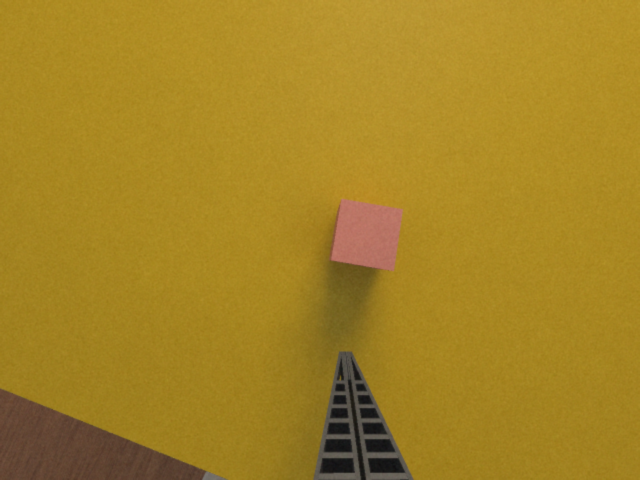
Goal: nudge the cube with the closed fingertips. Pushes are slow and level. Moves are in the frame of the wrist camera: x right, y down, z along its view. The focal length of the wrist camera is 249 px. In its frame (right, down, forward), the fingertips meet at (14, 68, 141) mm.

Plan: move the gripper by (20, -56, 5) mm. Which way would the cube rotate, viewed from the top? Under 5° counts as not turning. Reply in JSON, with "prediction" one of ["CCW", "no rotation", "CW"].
{"prediction": "CCW"}

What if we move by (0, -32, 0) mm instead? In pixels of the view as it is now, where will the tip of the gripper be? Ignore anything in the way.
(344, 303)

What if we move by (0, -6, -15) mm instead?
(348, 362)

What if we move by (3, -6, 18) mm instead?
(346, 337)

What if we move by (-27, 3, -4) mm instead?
(296, 369)

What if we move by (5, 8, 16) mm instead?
(350, 359)
